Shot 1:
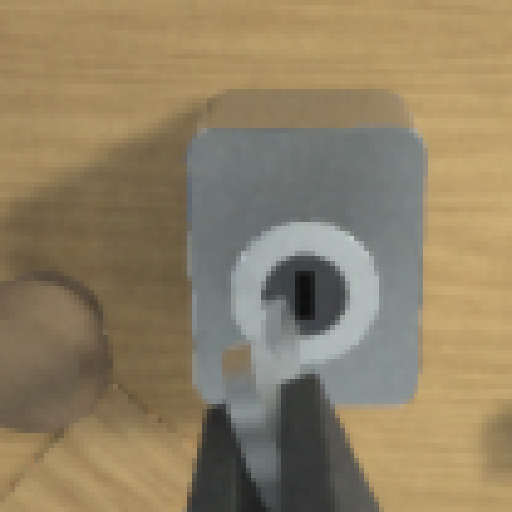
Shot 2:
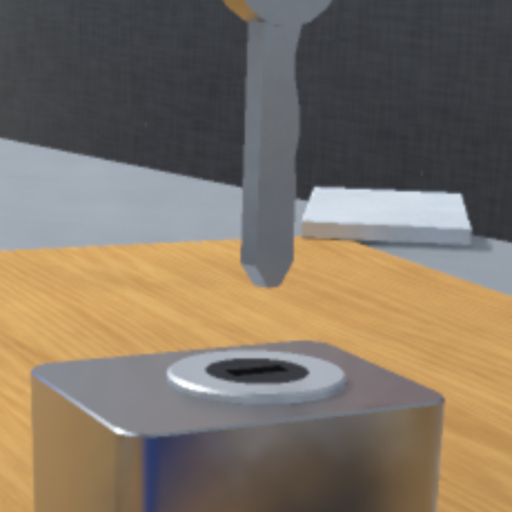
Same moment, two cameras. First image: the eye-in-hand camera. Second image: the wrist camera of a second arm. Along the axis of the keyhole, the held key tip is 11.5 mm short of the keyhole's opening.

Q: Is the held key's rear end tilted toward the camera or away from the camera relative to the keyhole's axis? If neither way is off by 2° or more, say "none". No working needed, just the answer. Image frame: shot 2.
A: none

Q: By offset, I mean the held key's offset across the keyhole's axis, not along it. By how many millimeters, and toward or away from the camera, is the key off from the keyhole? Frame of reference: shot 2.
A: 3 mm toward the camera.

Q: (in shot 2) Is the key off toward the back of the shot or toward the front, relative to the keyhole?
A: Toward the front

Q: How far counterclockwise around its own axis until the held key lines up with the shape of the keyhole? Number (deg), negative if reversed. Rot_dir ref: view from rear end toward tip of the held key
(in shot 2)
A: -21.4

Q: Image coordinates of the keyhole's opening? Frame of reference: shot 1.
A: (305,295)

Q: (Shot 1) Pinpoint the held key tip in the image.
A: (284,316)

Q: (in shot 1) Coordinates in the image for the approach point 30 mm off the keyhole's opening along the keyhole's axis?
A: (306,366)

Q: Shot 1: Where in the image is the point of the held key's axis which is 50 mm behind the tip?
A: (275,471)

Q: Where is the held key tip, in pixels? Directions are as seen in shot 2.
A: (266,285)

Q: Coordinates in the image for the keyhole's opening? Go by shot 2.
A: (257,370)

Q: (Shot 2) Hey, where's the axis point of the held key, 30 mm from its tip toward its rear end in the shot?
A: (276,29)

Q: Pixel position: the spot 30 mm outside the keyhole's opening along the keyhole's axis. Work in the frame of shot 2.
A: (263,128)

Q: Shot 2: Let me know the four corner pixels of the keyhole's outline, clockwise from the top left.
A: (223,370), (278,365), (290,371), (234,376)

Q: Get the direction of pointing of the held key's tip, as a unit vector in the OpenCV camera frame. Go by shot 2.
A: [-0.04, 0.93, 0.36]

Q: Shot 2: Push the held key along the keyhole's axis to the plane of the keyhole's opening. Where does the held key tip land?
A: (264,376)

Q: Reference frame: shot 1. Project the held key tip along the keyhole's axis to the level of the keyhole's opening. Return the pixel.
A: (285,292)
